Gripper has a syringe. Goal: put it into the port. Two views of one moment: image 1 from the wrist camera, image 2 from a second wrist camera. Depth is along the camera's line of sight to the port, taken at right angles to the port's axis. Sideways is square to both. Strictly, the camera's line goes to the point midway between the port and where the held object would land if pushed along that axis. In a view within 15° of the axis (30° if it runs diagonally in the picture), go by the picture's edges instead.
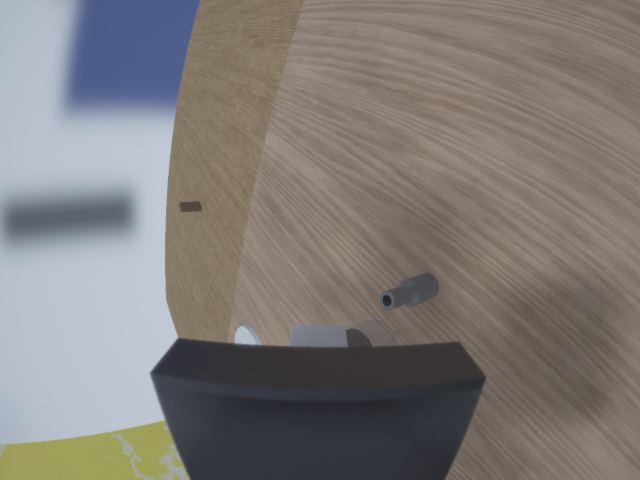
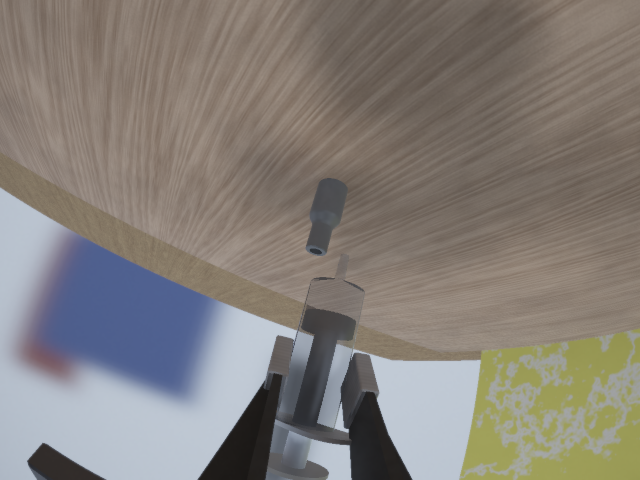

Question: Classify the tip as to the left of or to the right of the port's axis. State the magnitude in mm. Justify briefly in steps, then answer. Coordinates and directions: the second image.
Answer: Tip at (345, 255), port at (315, 251)
Gap along the axis ≈ 3.0 mm
Pushed straight in, it lands at (346, 248)
Its miss has a component of 29.2 px right
Scale that way ≈ 2.57 px/mm
Offset = 29.2 / 2.57 = 11.4 mm
=> 11.4 mm right
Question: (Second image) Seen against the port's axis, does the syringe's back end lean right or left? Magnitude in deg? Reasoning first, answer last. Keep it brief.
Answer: Tip at (345, 255)
50 mm back along its center line: (312, 390)
If it were straight, that would be at (312, 391)
The difference has a component of 0.2 px left
At about 3.06 px/mm, that's 0.2 / 3.06 = 0.1 mm
Its back end leans asin(0.1 / 50) = 0° that way
=> 0 deg
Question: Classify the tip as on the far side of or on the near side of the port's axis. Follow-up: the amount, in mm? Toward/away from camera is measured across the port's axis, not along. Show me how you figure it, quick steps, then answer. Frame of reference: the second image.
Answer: The second image: tip at (345, 255), port at (315, 251)
The first image: tip at (398, 333), port at (386, 300)
Let g be the gap along the axis, d the offset away from the second image's camera, and s the offset to the right in the second image
s ≈ 11.4 mm
In the second image it looks -1.3 mm out along the axis: 0.91 g + 0.4 d - 0.02 s = -1.3
In the first image it looks 14.5 mm across the axis (down is positive): -0.46 d + 0.89 s = 14.5
Solving: g = 3.0 mm, d = -9.5 mm
=> 9.5 mm to the near side
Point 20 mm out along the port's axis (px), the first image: (353, 312)
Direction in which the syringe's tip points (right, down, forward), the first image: [0.79, -0.08, 0.61]
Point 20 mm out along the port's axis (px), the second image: (303, 297)
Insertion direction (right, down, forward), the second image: [0.23, -0.87, 0.44]
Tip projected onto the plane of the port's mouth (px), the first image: (402, 331)
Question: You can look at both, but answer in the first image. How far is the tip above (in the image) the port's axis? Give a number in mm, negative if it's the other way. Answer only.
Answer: -14.7
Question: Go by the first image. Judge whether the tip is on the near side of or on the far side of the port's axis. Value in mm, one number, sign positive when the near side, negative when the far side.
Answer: 2.0
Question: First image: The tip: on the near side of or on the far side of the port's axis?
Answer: Near side
